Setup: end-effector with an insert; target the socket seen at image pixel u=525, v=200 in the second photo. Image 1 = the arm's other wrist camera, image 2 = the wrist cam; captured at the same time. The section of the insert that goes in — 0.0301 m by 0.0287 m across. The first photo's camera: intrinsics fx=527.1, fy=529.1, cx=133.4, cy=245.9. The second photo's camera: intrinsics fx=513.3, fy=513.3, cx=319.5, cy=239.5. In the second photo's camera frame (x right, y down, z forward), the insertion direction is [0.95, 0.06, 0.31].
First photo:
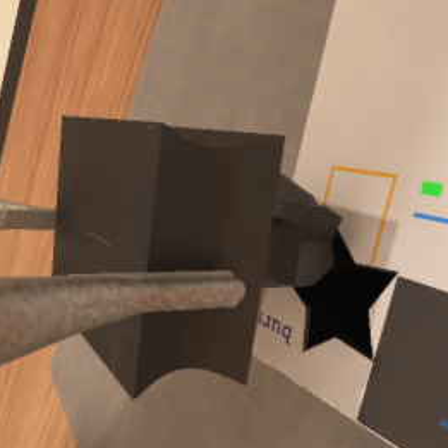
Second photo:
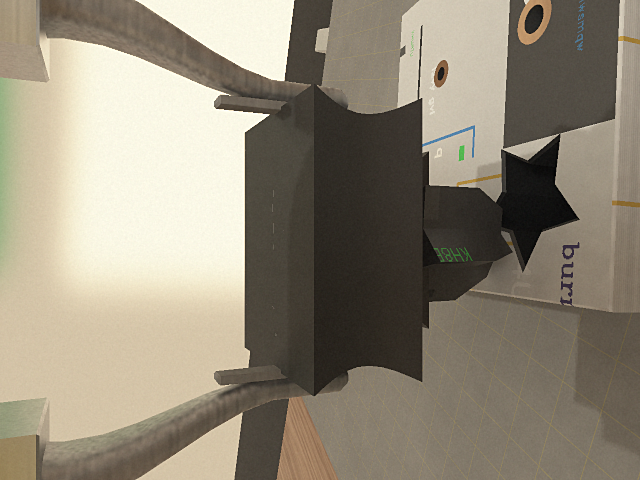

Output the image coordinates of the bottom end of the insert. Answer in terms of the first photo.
[315, 234]
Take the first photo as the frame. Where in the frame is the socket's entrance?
[335, 296]
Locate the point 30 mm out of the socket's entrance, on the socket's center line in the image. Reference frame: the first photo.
[240, 291]
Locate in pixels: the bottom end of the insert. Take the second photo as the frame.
[486, 239]
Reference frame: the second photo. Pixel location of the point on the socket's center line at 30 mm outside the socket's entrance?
[417, 189]
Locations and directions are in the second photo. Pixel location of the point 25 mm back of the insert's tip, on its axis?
[408, 239]
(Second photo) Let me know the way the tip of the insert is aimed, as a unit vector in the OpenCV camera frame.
[0.91, 0.00, 0.40]
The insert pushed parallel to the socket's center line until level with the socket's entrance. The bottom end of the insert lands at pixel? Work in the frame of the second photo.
[490, 240]
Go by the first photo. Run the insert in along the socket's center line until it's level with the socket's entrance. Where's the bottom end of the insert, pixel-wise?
[318, 235]
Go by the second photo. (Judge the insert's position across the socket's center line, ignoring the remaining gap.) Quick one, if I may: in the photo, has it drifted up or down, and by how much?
Down, 11.0 mm
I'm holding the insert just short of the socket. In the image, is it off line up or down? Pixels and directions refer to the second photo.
down
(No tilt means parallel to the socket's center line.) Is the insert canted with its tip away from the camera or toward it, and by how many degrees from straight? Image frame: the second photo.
Tip away from the camera, 6°
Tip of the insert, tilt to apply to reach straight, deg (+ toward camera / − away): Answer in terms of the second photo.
6°
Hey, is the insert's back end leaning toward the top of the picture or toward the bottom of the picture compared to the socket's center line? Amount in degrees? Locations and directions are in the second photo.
3 degrees down
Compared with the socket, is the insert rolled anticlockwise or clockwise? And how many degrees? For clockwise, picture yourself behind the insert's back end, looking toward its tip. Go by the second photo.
0 degrees
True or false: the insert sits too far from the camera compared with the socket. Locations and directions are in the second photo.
True
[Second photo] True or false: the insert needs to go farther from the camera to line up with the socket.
False
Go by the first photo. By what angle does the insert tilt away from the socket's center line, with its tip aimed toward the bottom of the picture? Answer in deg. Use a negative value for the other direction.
-5
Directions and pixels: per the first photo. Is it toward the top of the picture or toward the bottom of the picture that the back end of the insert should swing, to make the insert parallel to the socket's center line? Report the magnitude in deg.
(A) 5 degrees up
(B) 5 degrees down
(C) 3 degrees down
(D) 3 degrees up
A
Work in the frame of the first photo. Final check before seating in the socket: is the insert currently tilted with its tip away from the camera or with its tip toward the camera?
It is tilted with its tip 4° toward the camera.
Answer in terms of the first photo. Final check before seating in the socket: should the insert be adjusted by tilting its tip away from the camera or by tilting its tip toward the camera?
It should be adjusted by tilting its tip 4° away from the camera.
